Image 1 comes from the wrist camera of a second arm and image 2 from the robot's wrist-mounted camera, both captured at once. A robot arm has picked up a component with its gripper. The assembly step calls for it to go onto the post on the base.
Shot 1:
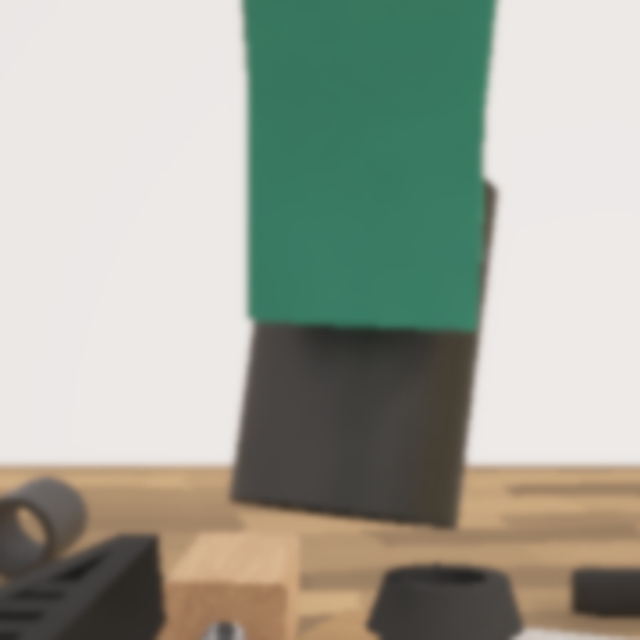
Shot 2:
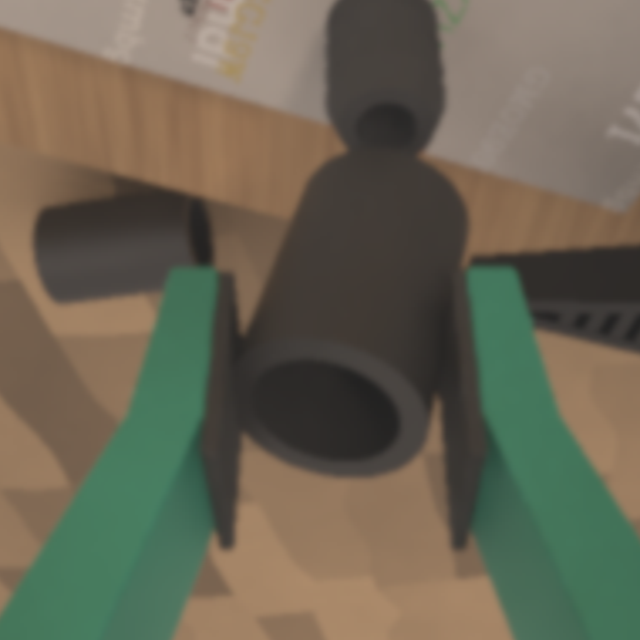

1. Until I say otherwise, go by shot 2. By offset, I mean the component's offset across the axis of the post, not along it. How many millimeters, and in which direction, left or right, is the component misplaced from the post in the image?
0.7 mm, left
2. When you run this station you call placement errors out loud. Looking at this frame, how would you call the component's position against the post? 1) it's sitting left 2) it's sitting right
1
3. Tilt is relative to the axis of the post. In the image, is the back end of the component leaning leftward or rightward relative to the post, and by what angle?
Leftward, 12°
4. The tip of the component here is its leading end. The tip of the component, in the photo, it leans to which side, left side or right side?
right
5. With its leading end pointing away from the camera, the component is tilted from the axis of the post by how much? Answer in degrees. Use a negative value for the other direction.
7
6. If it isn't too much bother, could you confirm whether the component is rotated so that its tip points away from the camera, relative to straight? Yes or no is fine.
Yes
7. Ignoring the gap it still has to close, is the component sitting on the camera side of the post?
No
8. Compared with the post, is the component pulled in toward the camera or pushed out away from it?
Pushed out
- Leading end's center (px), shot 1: (344, 516)
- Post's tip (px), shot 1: (447, 576)
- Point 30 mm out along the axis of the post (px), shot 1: (459, 221)
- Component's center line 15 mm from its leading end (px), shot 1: (366, 341)
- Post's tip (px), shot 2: (386, 128)
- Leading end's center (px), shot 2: (384, 217)
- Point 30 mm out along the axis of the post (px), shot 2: (397, 344)
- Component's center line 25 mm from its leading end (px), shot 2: (335, 379)
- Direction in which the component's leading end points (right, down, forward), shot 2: [0.22, -0.67, 0.70]
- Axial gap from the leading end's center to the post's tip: 5.0 mm
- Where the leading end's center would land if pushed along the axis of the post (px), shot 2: (383, 187)
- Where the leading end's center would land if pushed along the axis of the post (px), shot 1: (342, 573)
